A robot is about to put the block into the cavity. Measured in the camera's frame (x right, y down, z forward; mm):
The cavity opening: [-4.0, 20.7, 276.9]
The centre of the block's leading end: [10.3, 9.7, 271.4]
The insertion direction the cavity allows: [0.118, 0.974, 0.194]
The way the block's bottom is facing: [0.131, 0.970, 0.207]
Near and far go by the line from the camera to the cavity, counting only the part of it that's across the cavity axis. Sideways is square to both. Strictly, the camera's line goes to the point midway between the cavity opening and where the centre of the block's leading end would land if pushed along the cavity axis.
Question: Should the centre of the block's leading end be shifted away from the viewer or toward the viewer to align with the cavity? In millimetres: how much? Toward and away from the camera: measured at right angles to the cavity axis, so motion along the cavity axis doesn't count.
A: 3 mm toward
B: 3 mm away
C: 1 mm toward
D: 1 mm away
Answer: B
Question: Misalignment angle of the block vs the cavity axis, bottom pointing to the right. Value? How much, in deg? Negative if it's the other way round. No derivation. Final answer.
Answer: 1
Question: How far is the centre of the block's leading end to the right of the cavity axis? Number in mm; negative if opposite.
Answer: 16
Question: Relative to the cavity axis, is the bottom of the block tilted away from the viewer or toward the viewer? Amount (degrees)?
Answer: 1 degree away
